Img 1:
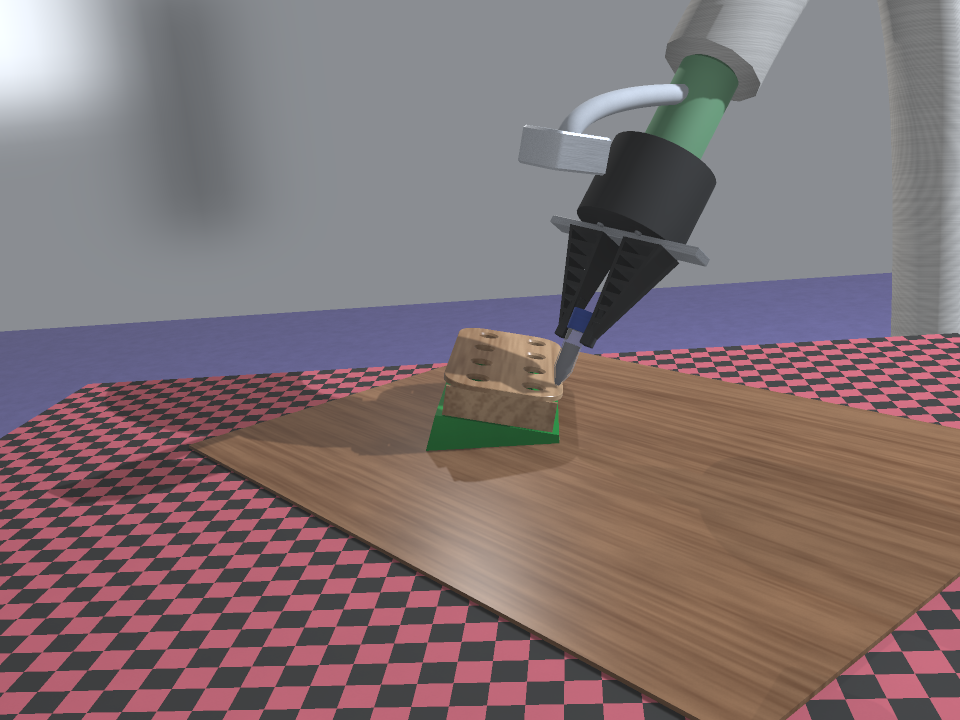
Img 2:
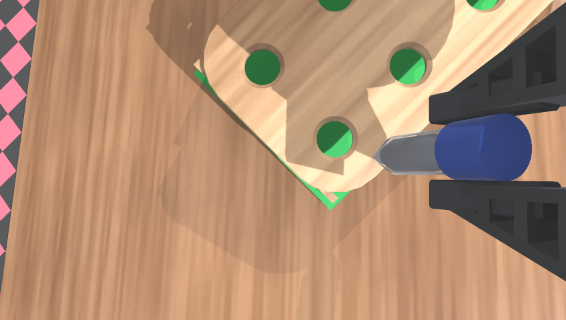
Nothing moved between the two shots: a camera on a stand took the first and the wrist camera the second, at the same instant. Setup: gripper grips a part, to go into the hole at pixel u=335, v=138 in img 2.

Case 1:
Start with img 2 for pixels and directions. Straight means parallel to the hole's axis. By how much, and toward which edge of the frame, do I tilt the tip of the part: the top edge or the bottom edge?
2° toward the top edge
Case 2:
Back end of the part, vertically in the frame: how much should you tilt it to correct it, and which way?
2°, down
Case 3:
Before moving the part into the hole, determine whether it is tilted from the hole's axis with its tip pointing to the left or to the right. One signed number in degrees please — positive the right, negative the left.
-19
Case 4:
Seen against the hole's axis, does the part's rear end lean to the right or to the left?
right
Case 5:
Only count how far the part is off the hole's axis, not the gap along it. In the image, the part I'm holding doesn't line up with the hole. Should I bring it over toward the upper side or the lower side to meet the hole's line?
upper
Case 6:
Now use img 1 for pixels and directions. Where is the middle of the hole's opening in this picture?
[533, 386]
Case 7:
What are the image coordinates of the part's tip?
[556, 385]
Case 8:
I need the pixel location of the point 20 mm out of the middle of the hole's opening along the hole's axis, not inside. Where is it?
[538, 358]
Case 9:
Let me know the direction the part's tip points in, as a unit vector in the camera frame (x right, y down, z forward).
[-0.36, 0.93, 0.02]
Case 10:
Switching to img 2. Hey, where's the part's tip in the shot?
[378, 156]
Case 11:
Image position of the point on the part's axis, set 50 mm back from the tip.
[488, 148]
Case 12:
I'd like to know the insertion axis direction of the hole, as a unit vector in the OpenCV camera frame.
[0.03, -0.01, 1.00]
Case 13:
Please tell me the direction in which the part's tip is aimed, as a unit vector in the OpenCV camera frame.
[-0.30, 0.02, 0.95]
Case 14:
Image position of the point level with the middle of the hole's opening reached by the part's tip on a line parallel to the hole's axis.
[377, 156]
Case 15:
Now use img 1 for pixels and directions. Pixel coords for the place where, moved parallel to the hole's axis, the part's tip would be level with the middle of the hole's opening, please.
[556, 387]
